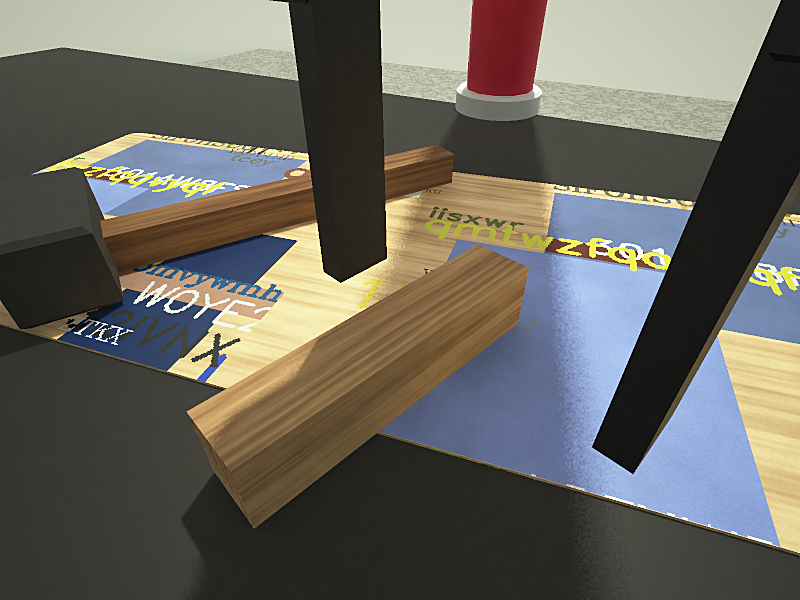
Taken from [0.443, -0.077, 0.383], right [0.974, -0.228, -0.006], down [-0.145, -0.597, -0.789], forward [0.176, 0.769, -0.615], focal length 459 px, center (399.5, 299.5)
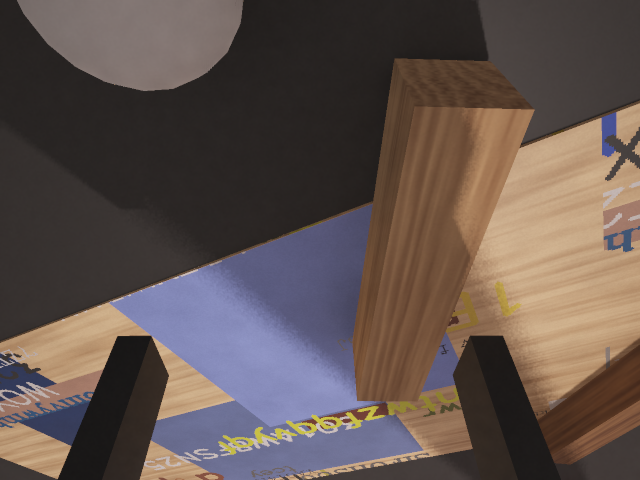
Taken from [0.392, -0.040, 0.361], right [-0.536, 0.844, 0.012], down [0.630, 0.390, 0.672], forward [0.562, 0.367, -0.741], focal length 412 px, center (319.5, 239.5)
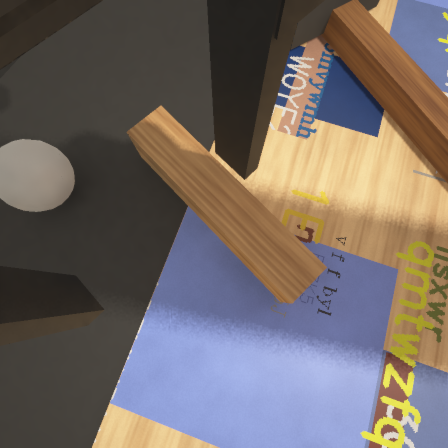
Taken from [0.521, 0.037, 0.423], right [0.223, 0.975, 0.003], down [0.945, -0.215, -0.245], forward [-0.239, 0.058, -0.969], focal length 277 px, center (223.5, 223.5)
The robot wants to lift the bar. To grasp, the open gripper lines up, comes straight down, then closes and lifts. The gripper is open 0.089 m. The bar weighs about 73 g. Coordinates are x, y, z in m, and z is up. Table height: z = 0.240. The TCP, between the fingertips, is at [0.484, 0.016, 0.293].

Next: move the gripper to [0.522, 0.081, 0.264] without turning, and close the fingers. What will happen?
It's held firmly, and lifts cleanly.
